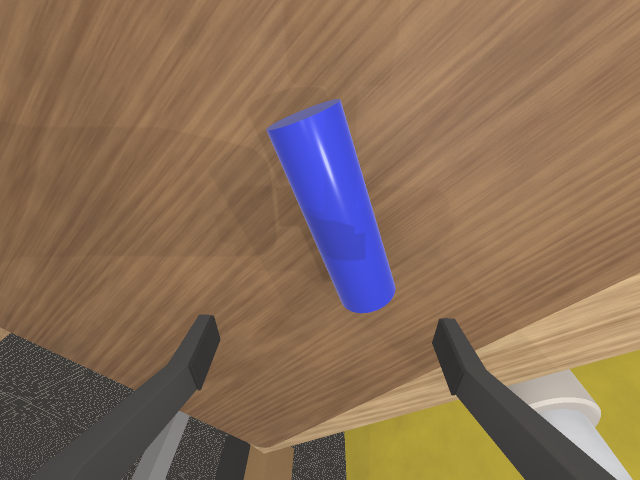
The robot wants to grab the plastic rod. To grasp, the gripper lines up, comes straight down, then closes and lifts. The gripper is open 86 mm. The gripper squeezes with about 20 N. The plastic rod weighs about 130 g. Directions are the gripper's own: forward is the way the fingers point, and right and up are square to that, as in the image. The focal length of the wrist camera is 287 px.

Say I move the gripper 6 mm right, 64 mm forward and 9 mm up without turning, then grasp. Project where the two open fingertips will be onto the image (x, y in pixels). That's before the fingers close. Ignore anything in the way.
(262, 228) and (413, 229)

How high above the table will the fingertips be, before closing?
29 mm

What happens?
It slips out of the fingers as they lift.

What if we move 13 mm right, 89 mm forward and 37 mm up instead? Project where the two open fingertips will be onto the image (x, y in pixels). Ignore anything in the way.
(275, 166) and (421, 167)

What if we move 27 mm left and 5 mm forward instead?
(157, 317) and (364, 320)

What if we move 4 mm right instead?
(228, 327) and (446, 330)

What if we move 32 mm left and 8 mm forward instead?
(149, 312) and (352, 315)

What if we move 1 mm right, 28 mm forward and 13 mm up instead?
(234, 260) and (424, 262)

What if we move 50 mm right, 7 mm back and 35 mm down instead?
(340, 397) and (540, 402)

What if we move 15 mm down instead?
(224, 352) and (427, 355)

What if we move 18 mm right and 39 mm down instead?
(271, 385) and (456, 389)
